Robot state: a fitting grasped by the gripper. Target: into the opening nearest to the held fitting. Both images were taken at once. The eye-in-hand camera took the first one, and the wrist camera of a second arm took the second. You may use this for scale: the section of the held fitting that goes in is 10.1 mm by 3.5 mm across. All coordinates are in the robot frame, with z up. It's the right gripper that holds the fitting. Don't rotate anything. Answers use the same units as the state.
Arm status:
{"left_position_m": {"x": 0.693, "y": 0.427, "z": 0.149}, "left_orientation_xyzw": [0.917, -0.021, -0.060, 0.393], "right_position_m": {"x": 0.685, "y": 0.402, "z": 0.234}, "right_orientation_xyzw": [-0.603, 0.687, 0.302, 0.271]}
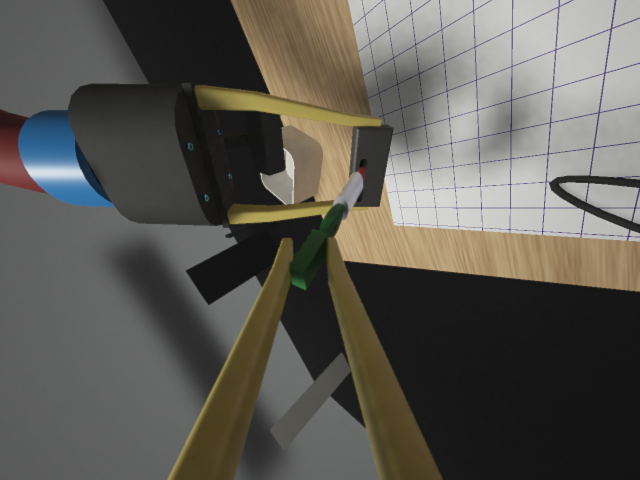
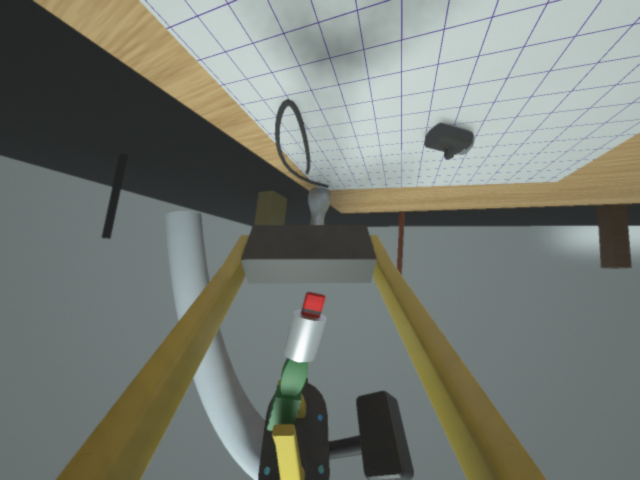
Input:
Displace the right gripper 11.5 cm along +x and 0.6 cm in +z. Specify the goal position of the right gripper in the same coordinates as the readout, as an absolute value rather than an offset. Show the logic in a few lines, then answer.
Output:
Now at {"x": 0.685, "y": 0.402, "z": 0.234}
Move by {"x": 0.115, "y": 0.000, "z": 0.006}
x: 0.685 + 0.115 = 0.800
y: 0.402 + 0.000 = 0.402
z: 0.234 + 0.006 = 0.240
Final answer: {"x": 0.800, "y": 0.402, "z": 0.240}
